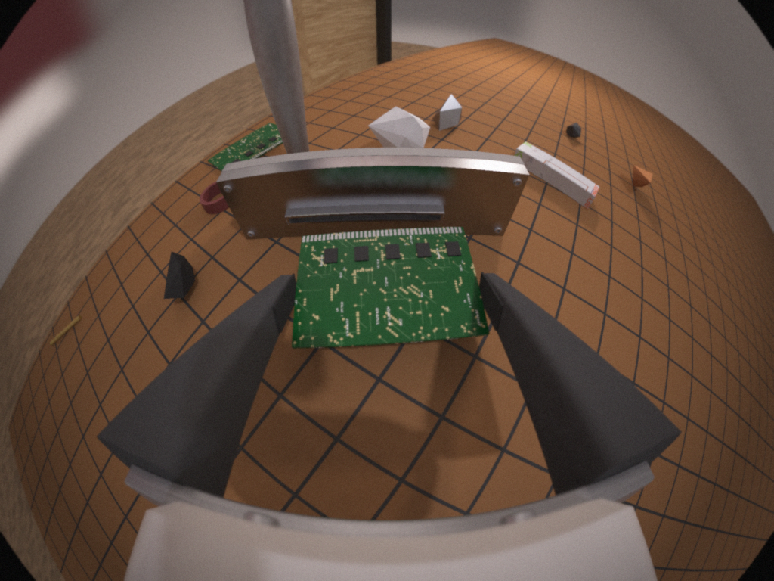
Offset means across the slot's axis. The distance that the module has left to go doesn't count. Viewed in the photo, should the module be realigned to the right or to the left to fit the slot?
Left
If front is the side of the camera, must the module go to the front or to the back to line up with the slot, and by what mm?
To the back, 4.9 mm.
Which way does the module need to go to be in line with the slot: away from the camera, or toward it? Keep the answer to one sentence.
It needs to go away from the camera.
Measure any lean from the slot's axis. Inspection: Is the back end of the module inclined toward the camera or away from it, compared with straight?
The back end is inclined 2° away from the camera.
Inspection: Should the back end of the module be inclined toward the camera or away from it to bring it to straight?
The back end should be inclined 2° toward the camera.
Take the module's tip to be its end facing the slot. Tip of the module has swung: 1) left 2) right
1
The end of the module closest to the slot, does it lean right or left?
It leans left.
